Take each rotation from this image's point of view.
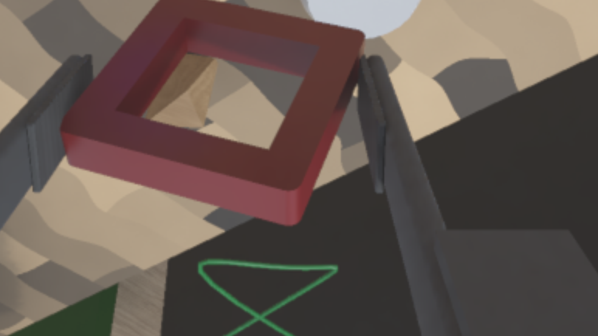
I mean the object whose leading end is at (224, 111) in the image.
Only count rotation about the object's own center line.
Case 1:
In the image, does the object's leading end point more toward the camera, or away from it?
away
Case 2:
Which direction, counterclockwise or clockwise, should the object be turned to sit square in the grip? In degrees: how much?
19° counterclockwise
